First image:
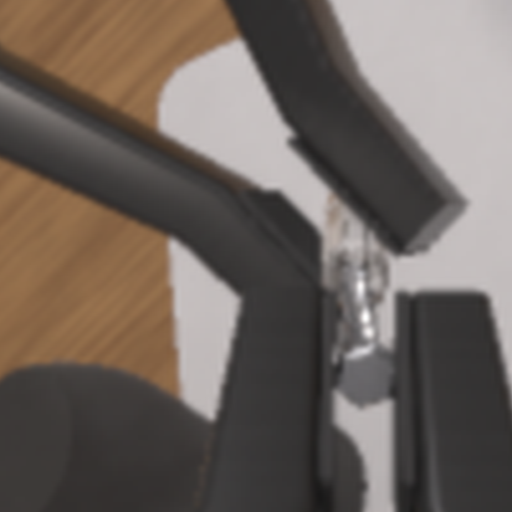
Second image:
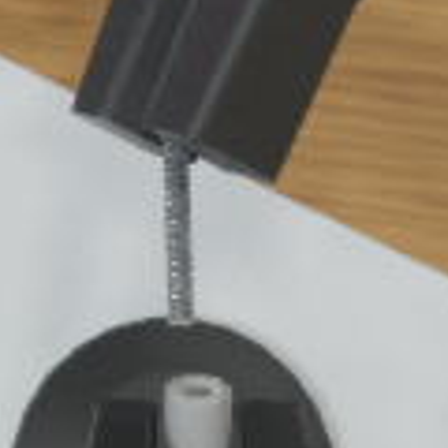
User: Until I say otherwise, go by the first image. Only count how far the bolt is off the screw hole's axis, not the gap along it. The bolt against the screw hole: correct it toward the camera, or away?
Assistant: away
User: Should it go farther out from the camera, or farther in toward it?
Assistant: Farther out from the camera, 2.6 mm.
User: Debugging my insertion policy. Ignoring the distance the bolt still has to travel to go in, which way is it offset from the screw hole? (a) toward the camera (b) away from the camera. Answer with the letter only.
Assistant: a
